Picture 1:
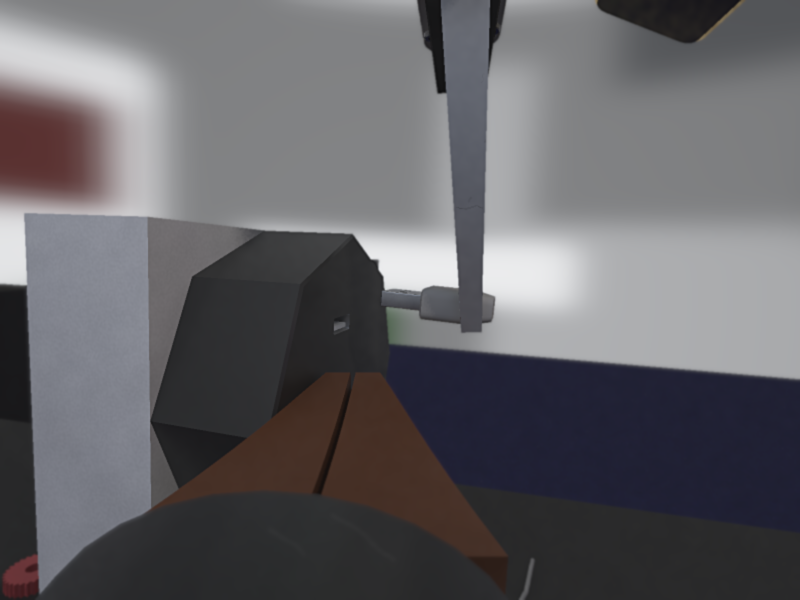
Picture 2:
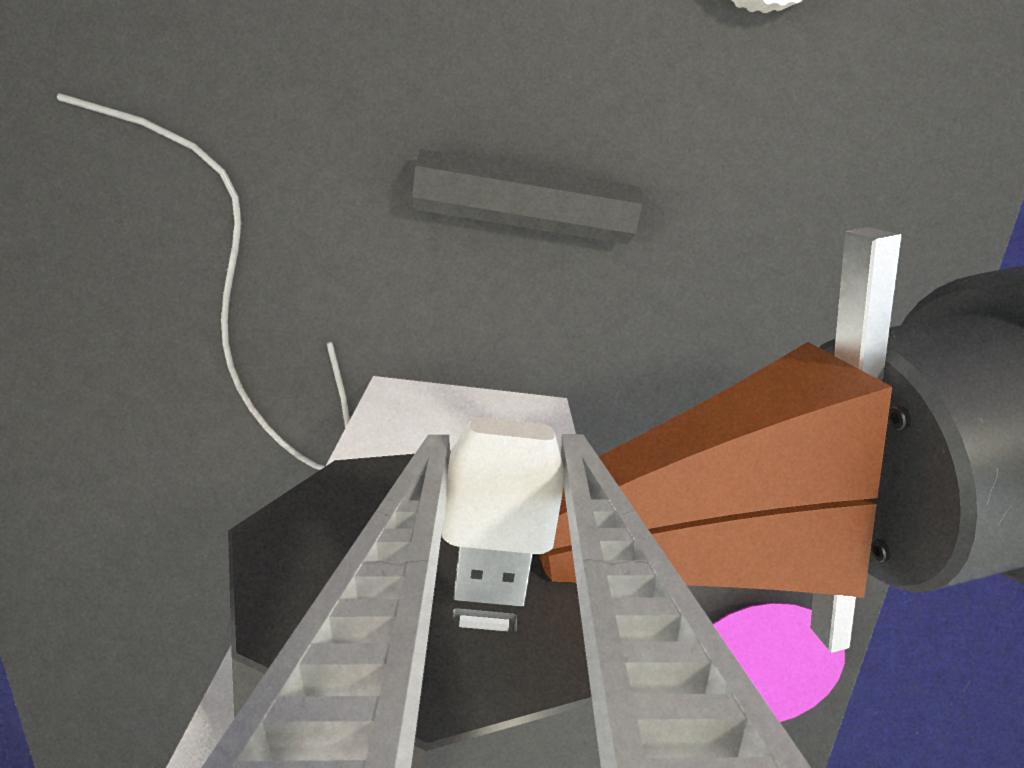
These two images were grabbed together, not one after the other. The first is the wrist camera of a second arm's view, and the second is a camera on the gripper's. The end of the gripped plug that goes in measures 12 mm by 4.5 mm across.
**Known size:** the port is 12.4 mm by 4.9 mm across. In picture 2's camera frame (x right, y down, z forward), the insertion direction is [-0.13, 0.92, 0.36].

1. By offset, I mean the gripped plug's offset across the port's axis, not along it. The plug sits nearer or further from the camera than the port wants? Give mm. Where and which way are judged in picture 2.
Nearer, 9.3 mm.
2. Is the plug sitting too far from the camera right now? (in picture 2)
No
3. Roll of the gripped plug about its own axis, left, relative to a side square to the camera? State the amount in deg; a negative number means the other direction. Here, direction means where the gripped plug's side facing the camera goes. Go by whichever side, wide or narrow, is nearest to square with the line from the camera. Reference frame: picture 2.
-4
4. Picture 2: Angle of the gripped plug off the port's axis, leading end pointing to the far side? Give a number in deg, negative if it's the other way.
-2
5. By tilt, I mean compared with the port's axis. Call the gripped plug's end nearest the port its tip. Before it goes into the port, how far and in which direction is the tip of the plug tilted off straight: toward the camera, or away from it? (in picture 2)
2° toward the camera
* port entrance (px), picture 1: (341, 323)
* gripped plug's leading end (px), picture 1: (386, 296)
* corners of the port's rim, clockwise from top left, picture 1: (334, 318), (349, 313), (349, 328), (333, 335)
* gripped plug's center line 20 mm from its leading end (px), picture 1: (453, 304)
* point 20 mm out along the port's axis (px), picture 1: (404, 329)
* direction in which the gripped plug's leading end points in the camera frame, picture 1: [-0.96, -0.11, 0.25]
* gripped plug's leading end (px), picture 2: (488, 595)
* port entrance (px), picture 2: (485, 620)
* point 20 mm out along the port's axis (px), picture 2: (497, 533)
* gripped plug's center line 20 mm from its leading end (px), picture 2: (503, 493)
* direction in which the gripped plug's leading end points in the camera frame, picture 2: [-0.13, 0.94, 0.33]
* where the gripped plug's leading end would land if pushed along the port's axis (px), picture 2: (480, 656)
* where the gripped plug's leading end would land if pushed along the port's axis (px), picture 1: (343, 293)
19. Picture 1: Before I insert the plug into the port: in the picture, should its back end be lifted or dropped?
Lifted
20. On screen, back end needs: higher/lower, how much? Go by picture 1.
Higher, 2°
